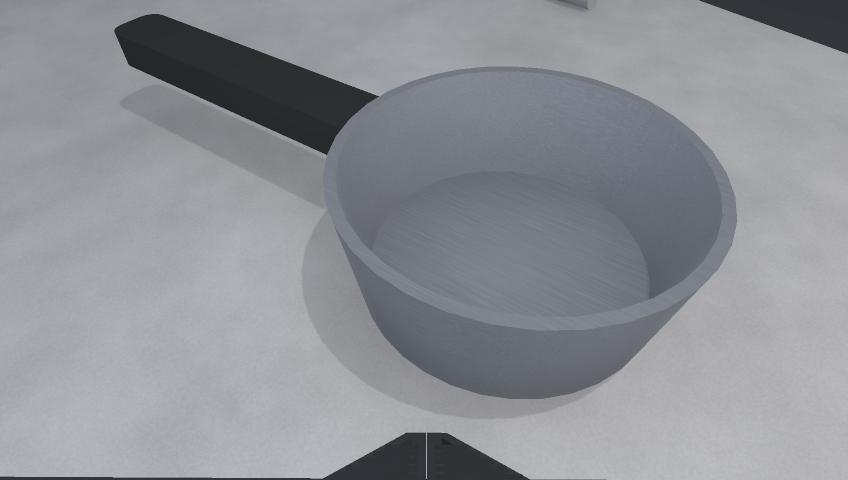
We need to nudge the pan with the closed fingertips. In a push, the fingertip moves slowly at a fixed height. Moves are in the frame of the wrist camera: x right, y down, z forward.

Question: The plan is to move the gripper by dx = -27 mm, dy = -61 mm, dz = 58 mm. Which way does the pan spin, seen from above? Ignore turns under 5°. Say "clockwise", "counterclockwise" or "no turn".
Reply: clockwise

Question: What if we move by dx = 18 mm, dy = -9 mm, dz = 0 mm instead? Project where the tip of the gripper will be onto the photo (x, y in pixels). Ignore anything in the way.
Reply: (511, 400)
